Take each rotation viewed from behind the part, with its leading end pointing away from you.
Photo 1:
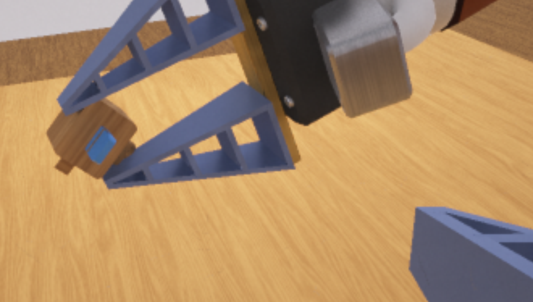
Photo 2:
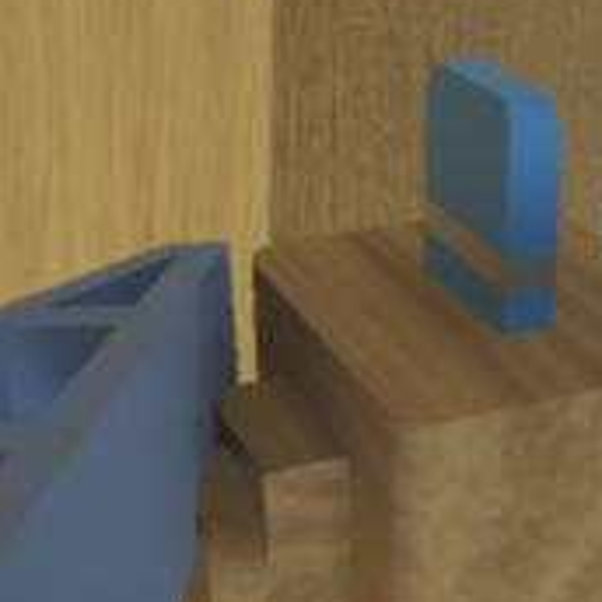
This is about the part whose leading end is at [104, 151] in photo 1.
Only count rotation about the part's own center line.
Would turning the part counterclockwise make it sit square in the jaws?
Yes
